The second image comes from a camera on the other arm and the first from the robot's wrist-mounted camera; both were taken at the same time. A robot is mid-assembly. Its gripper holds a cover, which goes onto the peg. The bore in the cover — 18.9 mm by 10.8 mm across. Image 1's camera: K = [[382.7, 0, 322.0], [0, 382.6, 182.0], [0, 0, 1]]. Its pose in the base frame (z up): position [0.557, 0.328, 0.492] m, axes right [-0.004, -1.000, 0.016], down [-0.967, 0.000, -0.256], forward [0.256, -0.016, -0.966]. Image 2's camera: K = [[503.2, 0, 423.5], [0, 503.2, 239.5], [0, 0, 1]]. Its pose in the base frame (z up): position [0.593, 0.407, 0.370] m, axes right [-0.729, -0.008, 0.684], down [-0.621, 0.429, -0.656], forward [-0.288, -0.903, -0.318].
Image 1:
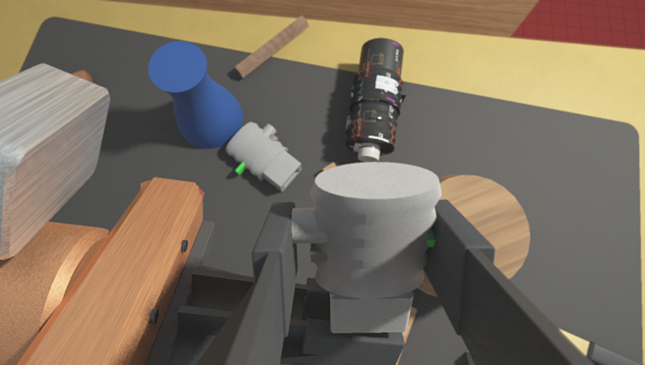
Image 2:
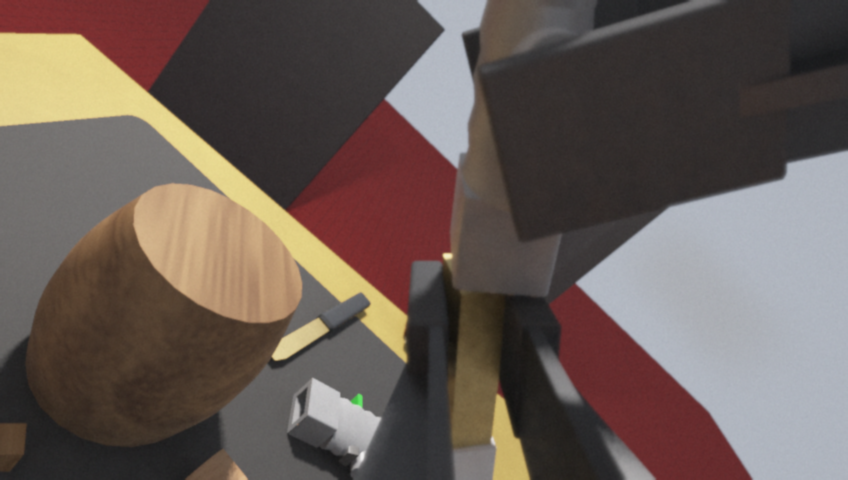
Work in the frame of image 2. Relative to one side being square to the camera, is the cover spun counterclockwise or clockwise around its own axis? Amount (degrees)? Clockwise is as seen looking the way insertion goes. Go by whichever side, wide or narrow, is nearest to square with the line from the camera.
counterclockwise, 10 degrees

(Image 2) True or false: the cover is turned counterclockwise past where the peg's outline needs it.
False

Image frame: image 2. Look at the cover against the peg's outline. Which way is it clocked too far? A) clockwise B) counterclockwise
A

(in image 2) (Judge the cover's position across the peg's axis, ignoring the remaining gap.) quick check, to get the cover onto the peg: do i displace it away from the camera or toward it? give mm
away from the camera, 1.9 mm

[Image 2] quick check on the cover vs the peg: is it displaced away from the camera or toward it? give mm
toward the camera, 1.9 mm

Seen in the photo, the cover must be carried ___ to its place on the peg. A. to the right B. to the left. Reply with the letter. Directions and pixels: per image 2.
B

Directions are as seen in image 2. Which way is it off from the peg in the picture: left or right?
Right

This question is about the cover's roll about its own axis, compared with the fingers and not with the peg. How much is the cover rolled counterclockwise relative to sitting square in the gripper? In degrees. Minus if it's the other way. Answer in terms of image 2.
0

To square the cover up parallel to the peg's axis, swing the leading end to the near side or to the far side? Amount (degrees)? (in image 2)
near side, 1 degree
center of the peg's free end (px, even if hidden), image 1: [371, 308]
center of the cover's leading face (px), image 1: [366, 310]
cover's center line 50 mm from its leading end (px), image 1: [374, 207]
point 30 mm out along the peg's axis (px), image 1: [377, 251]
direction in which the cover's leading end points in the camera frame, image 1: [0.02, 0.80, 0.60]
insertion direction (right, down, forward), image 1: [-0.01, 0.83, 0.55]
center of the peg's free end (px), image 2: [473, 271]
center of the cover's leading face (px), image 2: [493, 260]
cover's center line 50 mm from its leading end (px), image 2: [536, 10]
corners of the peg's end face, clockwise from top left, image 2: [443, 254], [484, 252], [508, 291], [461, 294]
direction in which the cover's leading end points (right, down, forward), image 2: [-0.08, 0.89, 0.46]
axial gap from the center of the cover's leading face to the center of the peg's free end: 4.3 mm
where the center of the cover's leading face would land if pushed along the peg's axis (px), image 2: [492, 277]
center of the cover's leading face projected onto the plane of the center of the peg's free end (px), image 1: [365, 317]

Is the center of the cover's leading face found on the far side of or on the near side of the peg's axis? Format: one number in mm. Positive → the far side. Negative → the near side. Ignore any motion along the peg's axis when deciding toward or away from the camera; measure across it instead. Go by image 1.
-4.3
